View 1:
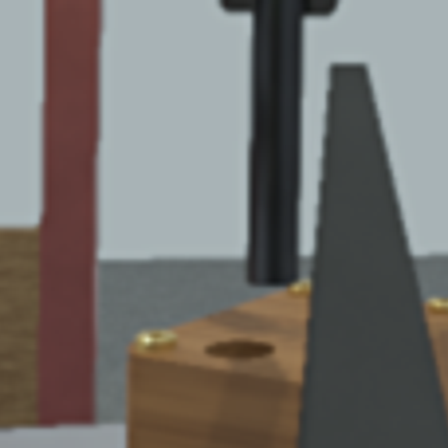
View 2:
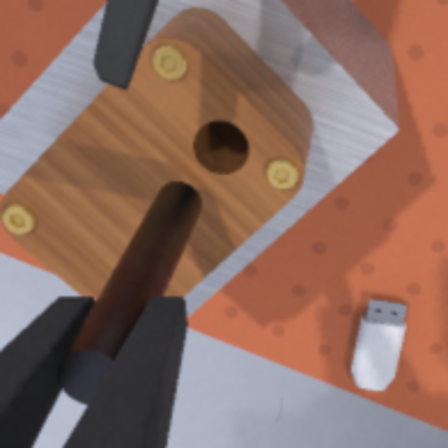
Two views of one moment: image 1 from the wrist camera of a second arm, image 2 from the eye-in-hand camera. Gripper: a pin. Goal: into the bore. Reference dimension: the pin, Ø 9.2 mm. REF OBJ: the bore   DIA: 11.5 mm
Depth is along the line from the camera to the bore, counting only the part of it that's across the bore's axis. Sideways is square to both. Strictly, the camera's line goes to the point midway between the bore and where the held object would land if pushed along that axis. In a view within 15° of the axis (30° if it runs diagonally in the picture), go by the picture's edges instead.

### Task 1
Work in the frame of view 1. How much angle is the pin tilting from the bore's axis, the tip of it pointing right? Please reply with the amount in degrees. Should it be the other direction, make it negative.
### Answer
0.0

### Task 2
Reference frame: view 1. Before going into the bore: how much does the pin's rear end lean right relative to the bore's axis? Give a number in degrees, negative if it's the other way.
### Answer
0.0

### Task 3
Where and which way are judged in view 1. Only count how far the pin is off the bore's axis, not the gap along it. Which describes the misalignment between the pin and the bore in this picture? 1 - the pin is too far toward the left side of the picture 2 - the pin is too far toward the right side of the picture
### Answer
2

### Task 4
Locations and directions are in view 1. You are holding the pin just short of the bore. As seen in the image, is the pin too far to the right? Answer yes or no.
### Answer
Yes

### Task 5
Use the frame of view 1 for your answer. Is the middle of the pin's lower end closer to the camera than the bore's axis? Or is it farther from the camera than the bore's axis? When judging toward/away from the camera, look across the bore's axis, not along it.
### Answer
Farther

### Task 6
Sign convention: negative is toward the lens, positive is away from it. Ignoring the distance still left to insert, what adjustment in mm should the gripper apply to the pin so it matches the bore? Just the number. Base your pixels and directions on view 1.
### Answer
-10.3
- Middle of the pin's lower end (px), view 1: (273, 282)
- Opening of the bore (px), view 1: (240, 349)
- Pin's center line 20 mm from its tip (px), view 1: (275, 164)
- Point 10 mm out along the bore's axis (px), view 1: (241, 286)
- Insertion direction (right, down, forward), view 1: [-0.02, 1.00, 0.01]
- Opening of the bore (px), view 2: (221, 147)
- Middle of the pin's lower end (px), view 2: (179, 202)
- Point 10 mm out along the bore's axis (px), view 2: (213, 164)
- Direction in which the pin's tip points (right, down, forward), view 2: [0.00, -0.49, 0.87]
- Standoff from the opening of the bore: 8.7 mm
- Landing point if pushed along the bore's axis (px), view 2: (187, 187)
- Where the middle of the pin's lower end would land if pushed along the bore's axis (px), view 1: (272, 333)
